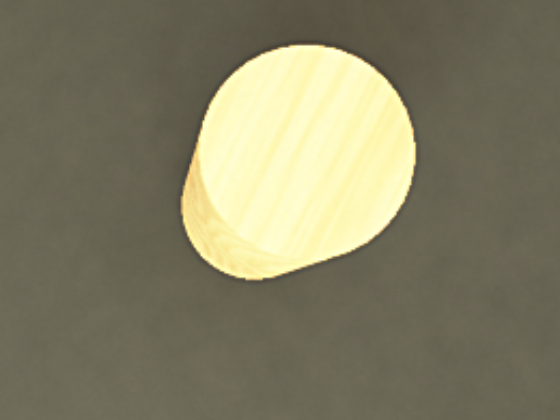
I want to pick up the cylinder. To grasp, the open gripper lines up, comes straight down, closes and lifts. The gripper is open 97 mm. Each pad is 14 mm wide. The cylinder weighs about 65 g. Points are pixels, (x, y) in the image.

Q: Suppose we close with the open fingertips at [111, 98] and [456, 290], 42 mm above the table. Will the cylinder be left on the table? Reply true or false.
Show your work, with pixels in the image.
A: Way in: clear.
The fingers overlap it by 27 mm from their tips.
Width at the pads: 44 mm
Once gripped, the pads press on it head-on.
Weight: about 65 g
Center of mass: [276, 184], 3 mm horizontally from the middle of where it's gripped
The pads can hold that.
Answer: false
